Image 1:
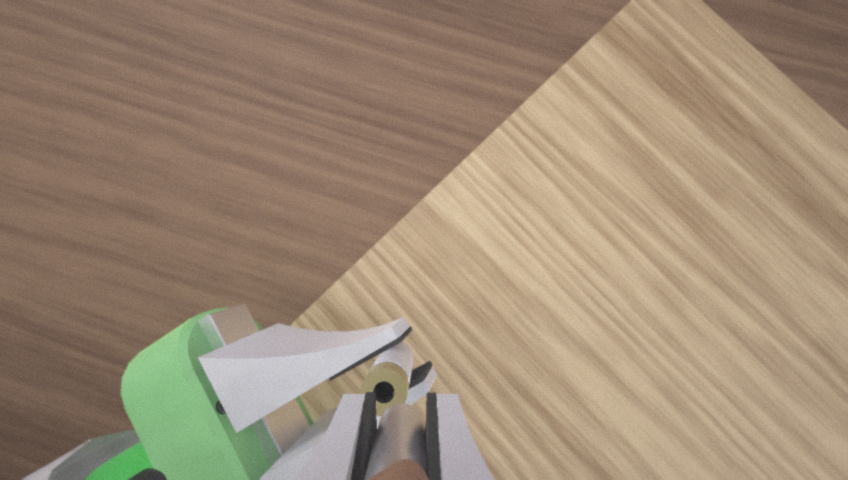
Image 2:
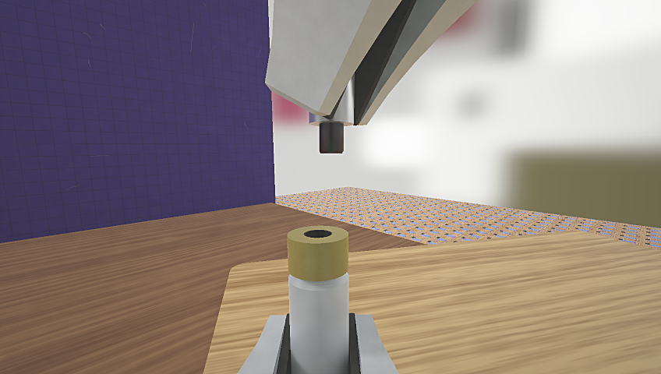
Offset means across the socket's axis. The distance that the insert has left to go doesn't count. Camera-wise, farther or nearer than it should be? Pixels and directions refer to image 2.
Farther

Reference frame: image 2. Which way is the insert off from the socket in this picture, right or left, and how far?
Right, 3.0 mm

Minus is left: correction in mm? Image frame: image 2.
-3.0 mm

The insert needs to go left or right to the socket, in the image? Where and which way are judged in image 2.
Left
